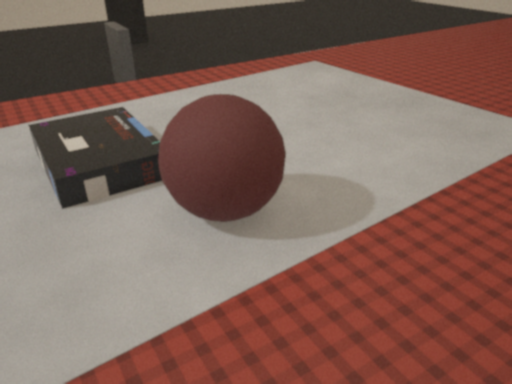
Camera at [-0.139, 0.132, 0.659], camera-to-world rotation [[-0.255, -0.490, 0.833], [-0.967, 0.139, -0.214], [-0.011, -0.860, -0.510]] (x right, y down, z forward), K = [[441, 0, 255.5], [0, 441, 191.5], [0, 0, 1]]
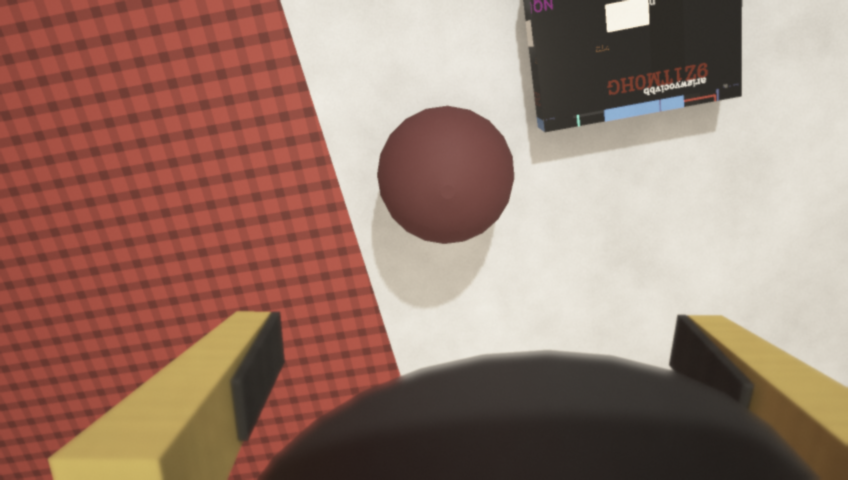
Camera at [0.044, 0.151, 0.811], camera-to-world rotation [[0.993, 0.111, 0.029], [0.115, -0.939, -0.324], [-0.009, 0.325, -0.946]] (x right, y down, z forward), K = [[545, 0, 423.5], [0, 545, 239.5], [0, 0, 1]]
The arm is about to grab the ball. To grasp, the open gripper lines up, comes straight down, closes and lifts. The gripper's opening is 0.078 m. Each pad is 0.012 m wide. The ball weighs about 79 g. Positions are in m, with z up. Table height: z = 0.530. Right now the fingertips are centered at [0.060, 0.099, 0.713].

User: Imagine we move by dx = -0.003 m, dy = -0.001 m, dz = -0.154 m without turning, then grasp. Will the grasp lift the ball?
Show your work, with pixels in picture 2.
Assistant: Open fingertips: [359, 175] and [525, 176]
Their height above the table: 0.029 m
Way in: clear.
The fingers overlap it by 0.034 m from their tips.
Width at the pads: 0.063 m
Once gripped, the pads press on it head-on.
Weight: about 79 g
Center of mass: [445, 175], 0.001 m horizontally from the middle of where it's gripped
The pads can hold that.
Answer: Yes.

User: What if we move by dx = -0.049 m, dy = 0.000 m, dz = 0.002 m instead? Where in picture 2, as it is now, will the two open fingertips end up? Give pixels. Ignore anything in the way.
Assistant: [29, 314] and [428, 317]

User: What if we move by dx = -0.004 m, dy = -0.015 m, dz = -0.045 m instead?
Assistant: [305, 305] and [577, 307]

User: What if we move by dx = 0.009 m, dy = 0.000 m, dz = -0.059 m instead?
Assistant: [362, 244] and [619, 246]

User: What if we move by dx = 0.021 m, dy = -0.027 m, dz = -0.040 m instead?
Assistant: [388, 359] and [660, 361]

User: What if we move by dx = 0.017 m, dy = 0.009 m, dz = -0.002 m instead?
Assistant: [372, 303] and [762, 306]

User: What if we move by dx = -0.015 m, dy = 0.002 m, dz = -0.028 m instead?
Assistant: [249, 265] and [564, 267]

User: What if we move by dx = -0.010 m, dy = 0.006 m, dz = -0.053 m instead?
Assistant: [297, 226] and [567, 227]
